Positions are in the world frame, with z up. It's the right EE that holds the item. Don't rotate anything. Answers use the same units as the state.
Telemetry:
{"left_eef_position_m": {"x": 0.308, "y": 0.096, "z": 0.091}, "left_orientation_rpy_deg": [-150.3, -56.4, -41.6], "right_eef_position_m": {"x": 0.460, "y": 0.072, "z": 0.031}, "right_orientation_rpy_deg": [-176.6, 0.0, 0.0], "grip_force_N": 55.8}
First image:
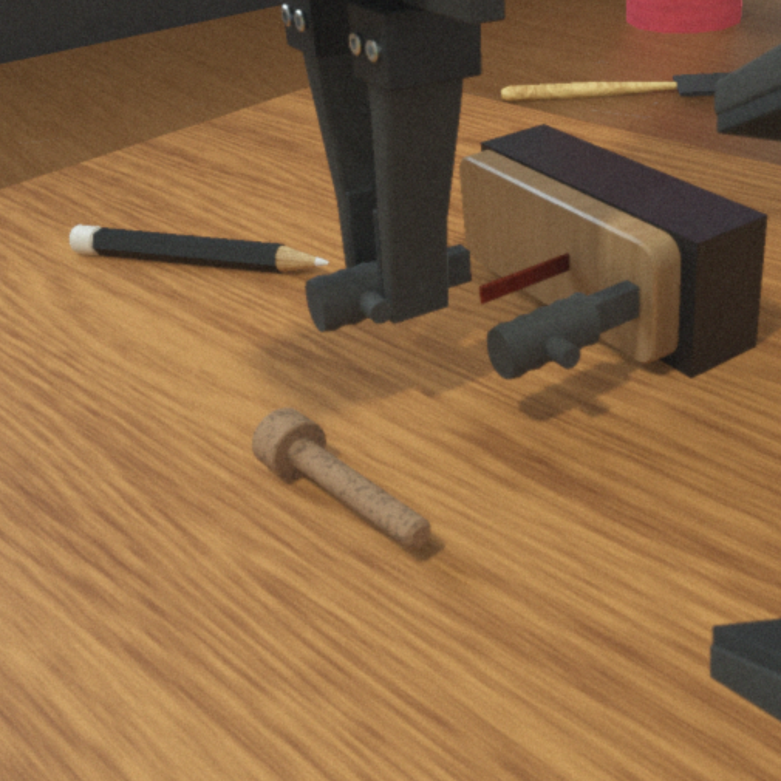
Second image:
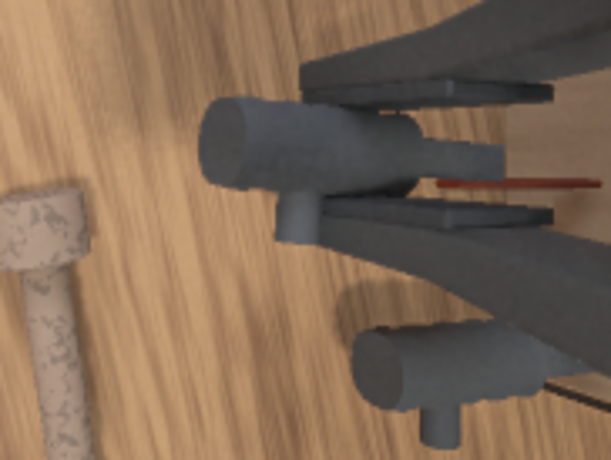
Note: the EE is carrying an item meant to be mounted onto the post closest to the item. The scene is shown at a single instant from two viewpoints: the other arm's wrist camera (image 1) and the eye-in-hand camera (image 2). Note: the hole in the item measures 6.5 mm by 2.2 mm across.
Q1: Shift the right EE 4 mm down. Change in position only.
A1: {"x": 0.000, "y": 0.000, "z": -0.004}
